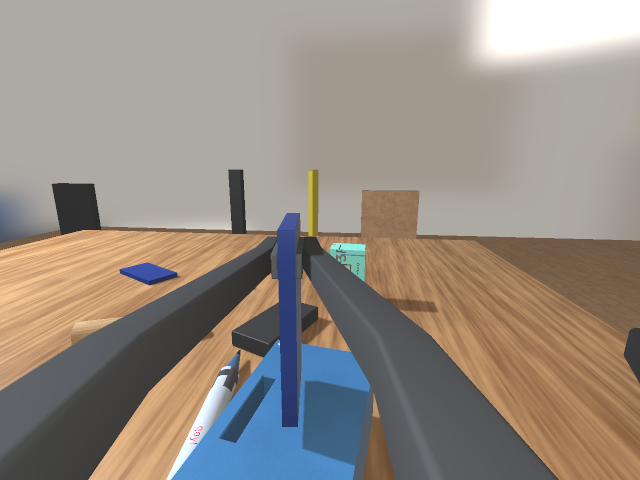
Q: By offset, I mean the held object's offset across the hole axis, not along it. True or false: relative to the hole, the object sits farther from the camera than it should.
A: False
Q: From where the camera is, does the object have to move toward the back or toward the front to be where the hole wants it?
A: back
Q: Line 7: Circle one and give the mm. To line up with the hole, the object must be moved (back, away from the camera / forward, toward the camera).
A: Back, away from the camera, 4.1 mm
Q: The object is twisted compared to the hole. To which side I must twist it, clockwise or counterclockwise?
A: Clockwise
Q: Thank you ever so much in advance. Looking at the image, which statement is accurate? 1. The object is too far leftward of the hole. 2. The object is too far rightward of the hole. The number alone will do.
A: 2
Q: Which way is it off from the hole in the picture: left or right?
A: Right
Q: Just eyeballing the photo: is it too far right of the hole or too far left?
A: It's too far right.
